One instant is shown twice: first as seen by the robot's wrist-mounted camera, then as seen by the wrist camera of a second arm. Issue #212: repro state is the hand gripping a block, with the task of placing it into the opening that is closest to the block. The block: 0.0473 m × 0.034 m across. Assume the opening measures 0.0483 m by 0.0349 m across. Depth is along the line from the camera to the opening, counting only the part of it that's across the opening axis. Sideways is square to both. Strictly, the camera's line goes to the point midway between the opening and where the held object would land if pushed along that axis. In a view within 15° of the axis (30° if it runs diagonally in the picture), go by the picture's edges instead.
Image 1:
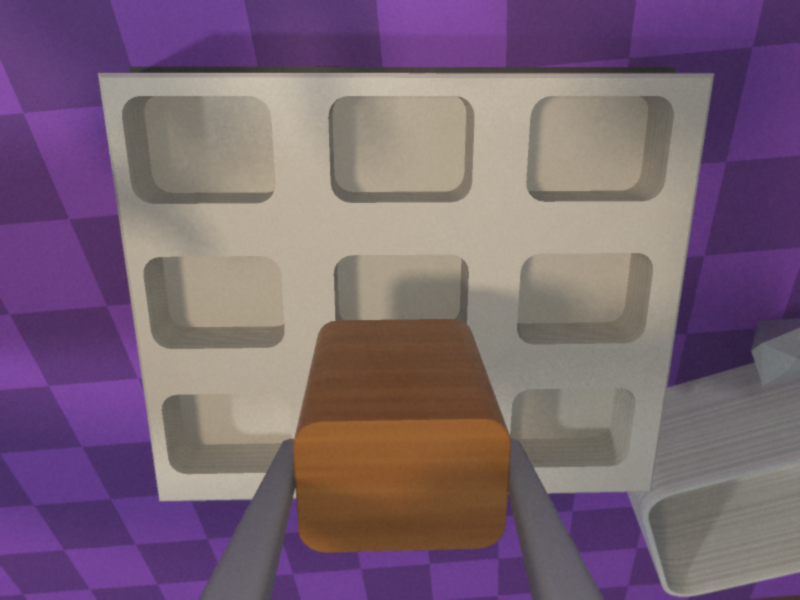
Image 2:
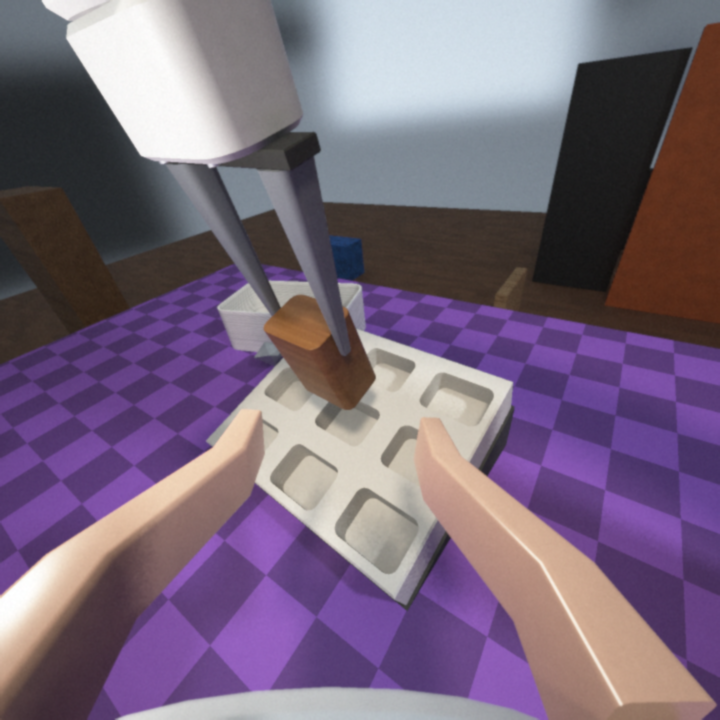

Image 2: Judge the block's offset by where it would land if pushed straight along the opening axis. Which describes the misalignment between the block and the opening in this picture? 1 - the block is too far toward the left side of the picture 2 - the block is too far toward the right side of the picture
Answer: 2
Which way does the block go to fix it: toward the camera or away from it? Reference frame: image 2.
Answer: Toward the camera, 0.9 mm.
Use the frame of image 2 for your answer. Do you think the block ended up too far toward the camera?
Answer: No
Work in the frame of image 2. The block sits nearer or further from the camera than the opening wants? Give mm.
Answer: Further, 0.9 mm.
